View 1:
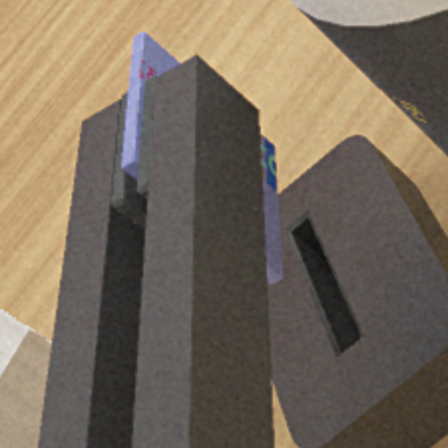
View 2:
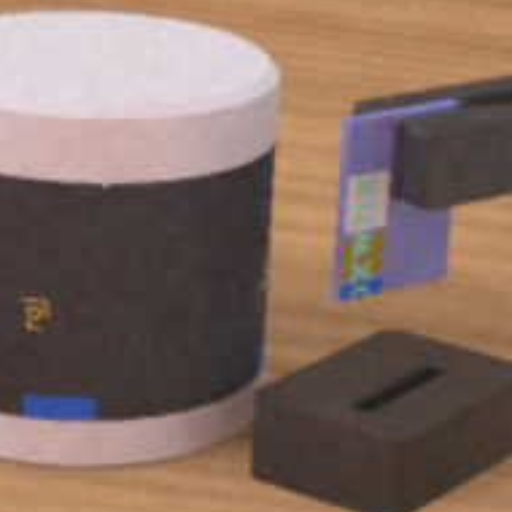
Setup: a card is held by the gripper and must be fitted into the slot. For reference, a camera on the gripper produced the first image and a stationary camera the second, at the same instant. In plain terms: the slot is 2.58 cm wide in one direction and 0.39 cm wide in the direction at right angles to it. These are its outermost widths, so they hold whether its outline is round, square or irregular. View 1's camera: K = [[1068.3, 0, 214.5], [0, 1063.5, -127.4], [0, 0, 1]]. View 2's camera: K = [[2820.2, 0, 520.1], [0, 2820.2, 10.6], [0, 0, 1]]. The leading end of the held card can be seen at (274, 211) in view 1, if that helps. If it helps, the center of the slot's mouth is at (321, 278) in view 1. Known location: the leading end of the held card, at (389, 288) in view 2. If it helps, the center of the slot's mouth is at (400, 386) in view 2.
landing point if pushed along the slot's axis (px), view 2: (383, 380)
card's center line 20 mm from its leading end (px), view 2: (397, 177)
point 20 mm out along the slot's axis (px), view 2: (407, 276)
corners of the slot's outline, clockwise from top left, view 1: (288, 229), (305, 215), (359, 335), (338, 351)
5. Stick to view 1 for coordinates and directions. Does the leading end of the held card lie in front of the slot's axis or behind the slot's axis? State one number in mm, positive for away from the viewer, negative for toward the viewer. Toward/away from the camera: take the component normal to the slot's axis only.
-1
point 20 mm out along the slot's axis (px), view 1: (242, 215)
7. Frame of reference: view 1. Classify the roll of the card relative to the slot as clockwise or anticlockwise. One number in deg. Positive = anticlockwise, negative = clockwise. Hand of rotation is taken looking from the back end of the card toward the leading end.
-17
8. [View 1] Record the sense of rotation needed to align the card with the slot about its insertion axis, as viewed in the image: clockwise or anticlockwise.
anticlockwise
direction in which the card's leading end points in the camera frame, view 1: [0.63, 0.64, 0.44]
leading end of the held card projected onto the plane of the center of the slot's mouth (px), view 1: (339, 265)
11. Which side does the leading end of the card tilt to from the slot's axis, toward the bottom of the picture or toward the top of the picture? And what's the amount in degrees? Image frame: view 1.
0°
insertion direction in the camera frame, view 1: [0.63, 0.64, 0.44]
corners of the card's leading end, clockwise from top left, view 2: (331, 299), (438, 274), (446, 278), (339, 302)
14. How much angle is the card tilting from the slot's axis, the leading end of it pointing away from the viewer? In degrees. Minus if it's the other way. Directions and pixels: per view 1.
0
